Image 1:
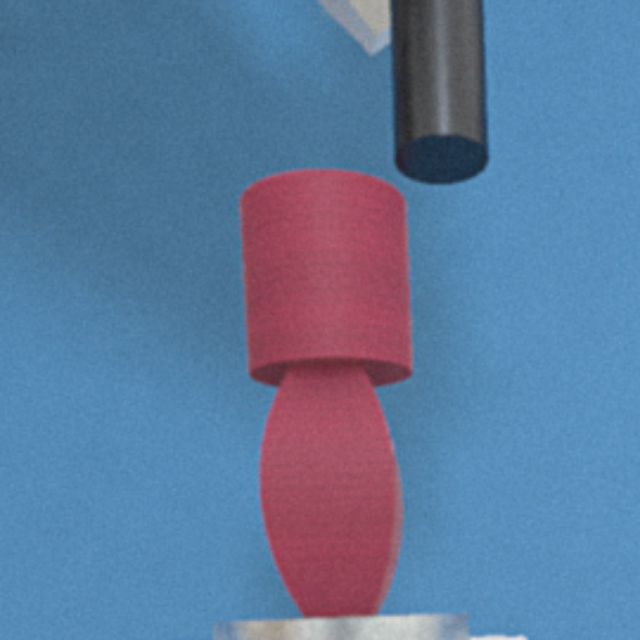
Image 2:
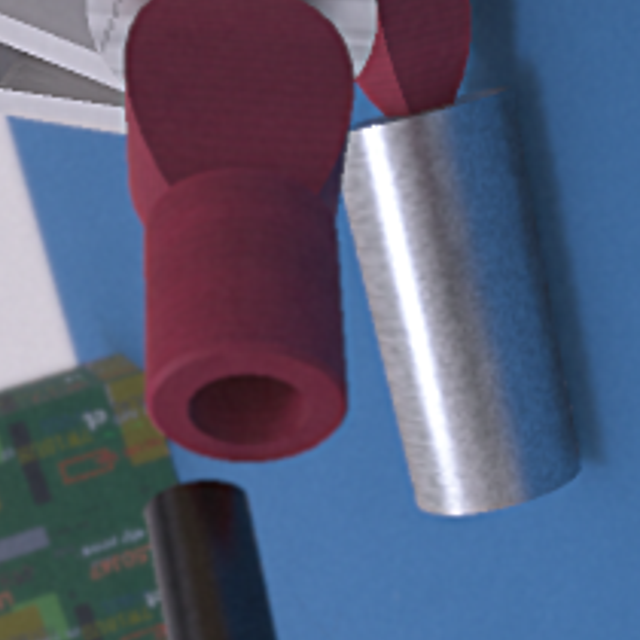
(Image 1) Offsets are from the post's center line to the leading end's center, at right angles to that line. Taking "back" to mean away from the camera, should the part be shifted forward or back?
forward
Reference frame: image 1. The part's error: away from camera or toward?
Away from the camera.
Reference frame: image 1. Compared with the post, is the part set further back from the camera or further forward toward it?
Further back
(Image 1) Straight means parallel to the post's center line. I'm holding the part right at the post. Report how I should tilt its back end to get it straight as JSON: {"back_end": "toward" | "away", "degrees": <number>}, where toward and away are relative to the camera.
{"back_end": "toward", "degrees": 8.5}
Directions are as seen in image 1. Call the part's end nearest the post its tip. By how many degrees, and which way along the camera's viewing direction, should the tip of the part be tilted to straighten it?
8.5° away from the camera
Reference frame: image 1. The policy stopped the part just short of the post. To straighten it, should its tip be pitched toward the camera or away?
Its tip should be pitched away from the camera.
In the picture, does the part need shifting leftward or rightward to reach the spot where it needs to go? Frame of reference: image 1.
It needs shifting rightward.
